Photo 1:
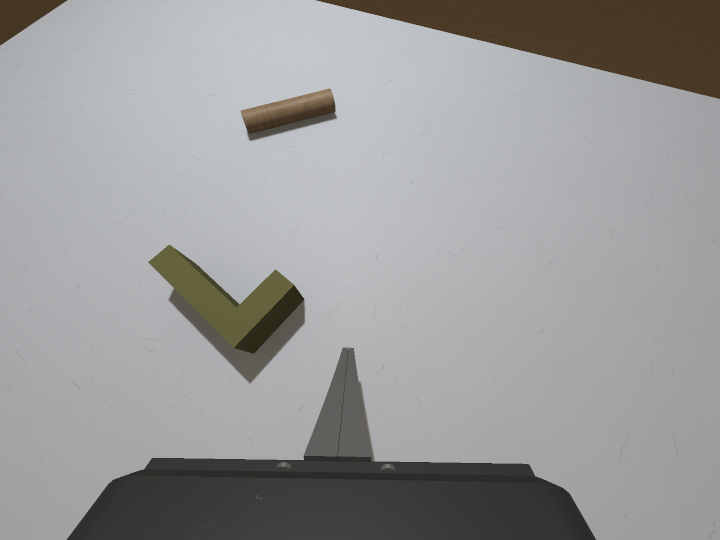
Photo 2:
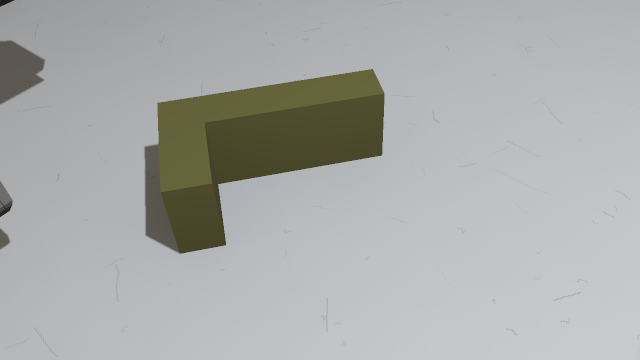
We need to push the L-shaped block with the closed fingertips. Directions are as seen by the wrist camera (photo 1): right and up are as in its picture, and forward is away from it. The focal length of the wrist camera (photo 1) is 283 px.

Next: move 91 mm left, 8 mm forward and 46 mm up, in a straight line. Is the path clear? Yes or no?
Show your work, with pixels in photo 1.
Path of the gripper's tip: [348, 355] to [194, 274]
Height above the table: 24 mm to 36 mm
After 52 mm, a finger hits the L-shaped block at [264, 314].
Answer: No

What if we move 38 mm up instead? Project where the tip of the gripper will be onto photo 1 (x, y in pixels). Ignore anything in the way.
[348, 288]

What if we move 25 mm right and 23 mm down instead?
[393, 396]
